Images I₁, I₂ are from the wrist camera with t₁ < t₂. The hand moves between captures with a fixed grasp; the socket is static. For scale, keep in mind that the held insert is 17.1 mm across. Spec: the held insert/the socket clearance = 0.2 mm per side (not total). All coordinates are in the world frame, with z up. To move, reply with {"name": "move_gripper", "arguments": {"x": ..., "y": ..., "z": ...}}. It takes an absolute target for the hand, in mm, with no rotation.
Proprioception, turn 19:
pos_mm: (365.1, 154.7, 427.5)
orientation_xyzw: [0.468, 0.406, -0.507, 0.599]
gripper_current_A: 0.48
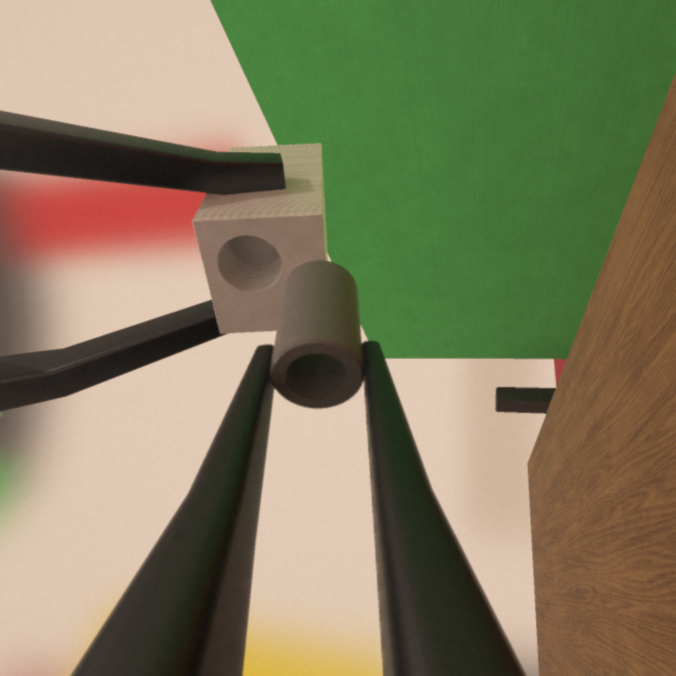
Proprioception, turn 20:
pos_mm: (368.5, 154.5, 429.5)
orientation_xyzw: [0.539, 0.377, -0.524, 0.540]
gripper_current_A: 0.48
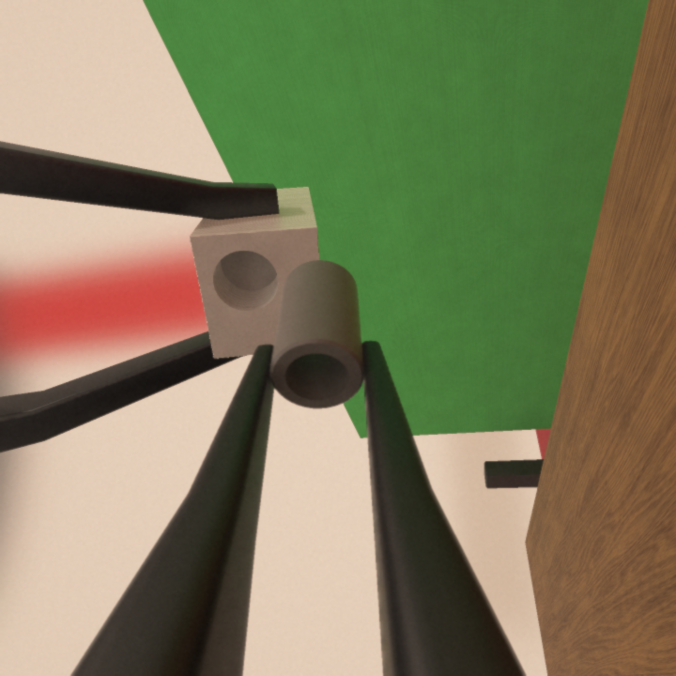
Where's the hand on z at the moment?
429.5 mm
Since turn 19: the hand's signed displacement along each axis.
(3.4, -0.2, 2.0)
